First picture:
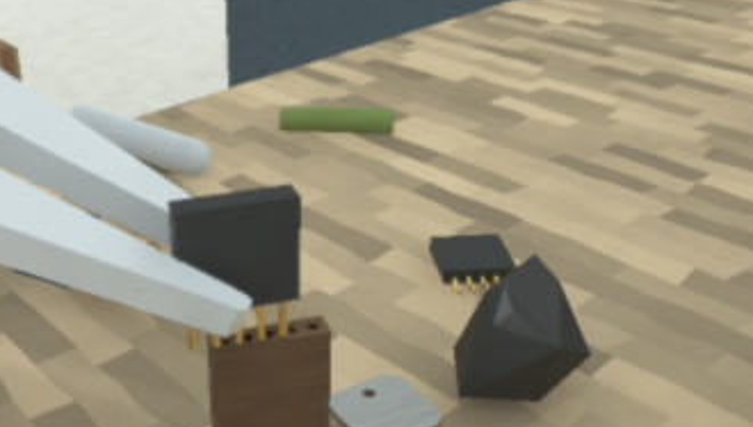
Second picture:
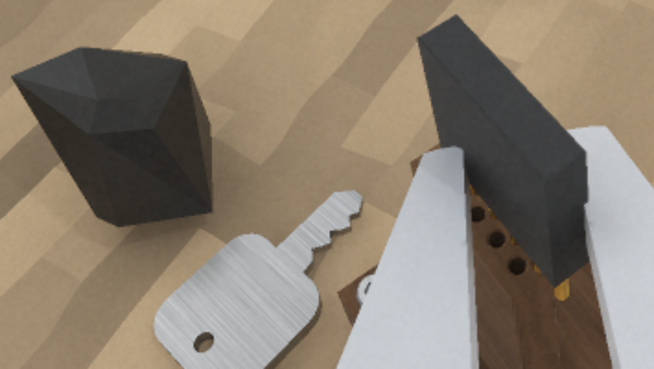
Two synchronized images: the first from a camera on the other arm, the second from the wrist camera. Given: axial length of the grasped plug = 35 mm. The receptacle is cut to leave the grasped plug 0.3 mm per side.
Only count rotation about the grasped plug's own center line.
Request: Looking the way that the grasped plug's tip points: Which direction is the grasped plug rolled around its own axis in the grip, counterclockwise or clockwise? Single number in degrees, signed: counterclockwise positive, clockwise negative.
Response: 30

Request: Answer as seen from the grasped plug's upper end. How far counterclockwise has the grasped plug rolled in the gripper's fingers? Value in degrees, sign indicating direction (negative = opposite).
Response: 30

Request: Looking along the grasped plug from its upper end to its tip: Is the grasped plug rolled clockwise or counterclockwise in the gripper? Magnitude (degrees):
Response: 30° counterclockwise

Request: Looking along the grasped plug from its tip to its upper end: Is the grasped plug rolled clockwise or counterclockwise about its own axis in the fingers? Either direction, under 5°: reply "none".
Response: Clockwise

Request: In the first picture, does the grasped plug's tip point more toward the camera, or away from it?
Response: Away
